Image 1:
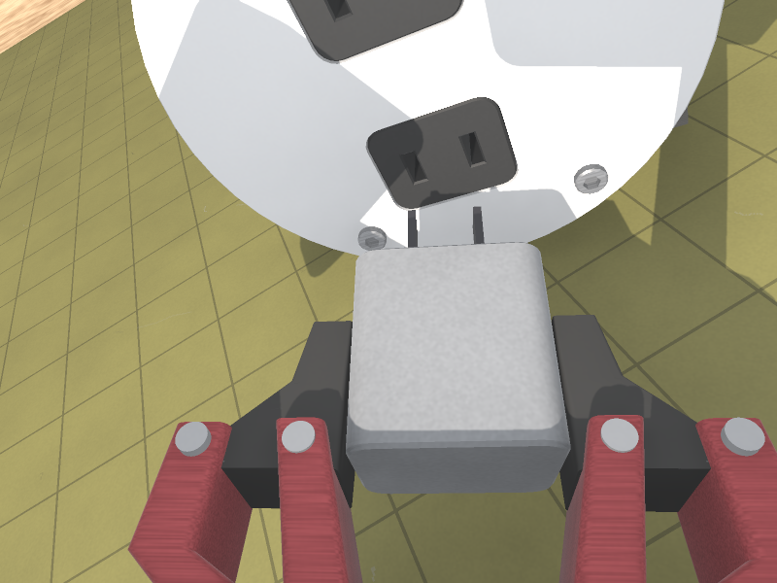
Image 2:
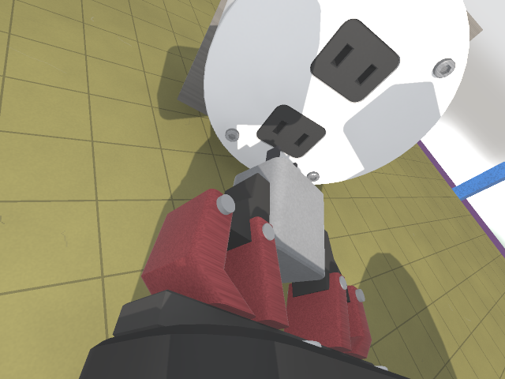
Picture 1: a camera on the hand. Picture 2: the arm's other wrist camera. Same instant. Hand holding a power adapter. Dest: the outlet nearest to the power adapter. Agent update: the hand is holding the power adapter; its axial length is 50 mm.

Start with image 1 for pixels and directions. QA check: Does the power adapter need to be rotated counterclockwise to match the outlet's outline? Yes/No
Yes
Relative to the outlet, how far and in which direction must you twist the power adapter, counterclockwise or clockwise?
Twist it 17° counterclockwise.
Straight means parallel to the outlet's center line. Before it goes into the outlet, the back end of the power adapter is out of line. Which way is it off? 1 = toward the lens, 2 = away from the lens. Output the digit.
2
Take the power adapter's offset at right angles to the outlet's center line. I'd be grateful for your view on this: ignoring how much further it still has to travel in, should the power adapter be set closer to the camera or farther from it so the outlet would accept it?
closer
